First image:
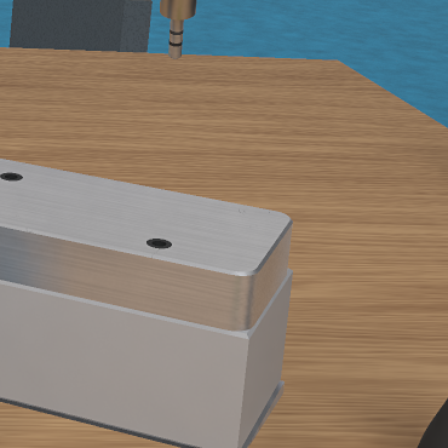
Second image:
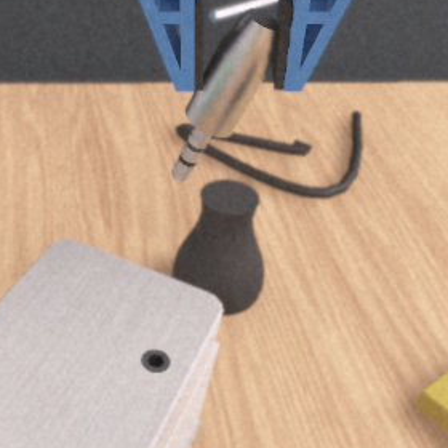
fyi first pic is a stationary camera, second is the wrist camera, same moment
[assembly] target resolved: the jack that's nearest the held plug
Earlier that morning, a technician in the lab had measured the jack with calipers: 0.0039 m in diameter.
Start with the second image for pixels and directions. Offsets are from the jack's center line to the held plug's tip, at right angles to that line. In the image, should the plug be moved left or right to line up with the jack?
Right
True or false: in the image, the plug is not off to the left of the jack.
False
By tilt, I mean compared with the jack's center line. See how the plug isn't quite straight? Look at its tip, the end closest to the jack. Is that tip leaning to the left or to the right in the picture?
Left
